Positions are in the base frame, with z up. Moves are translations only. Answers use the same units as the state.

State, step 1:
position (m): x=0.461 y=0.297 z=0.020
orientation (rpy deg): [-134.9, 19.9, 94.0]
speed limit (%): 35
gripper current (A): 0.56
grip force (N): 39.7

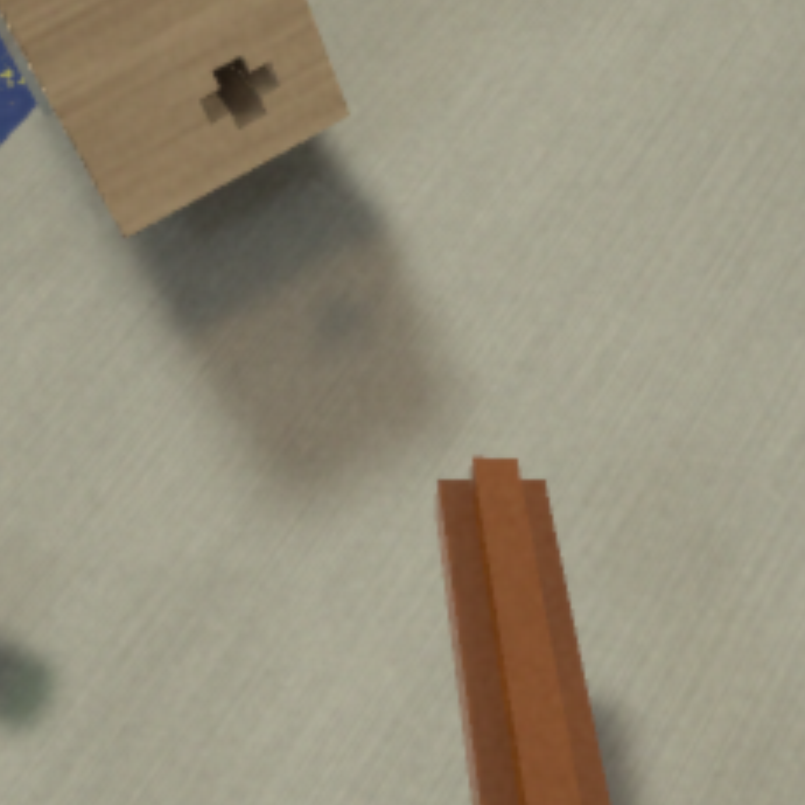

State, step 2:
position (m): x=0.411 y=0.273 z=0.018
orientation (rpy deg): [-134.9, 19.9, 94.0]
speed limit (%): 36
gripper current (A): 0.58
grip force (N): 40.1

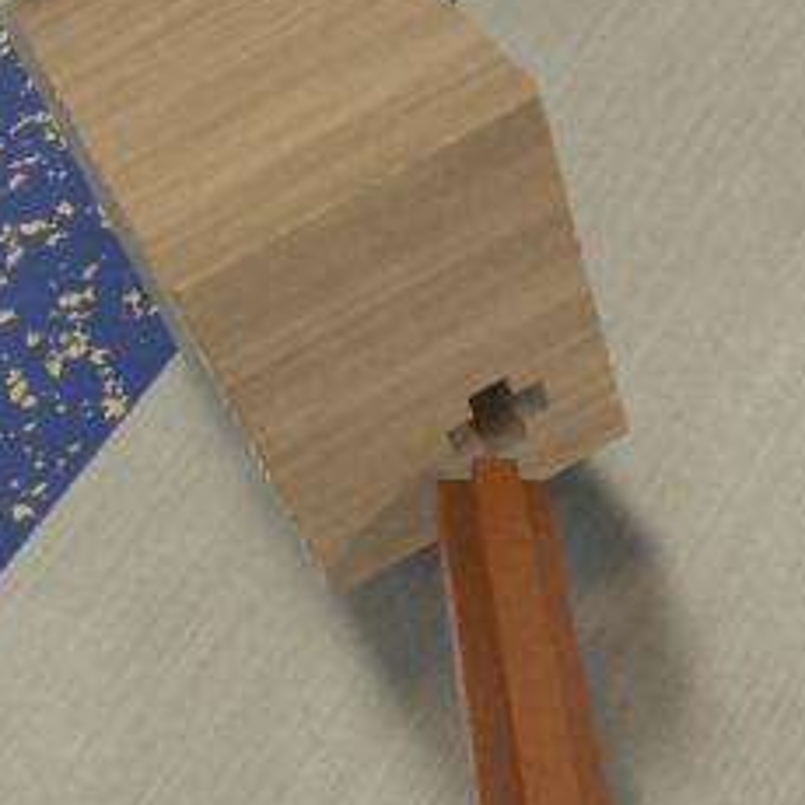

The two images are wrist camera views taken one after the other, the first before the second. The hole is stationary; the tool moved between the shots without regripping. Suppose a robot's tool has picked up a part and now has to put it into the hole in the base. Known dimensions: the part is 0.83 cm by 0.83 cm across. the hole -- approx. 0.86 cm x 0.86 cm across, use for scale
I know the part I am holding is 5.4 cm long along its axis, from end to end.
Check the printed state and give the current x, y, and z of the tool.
x=0.411 y=0.273 z=0.018
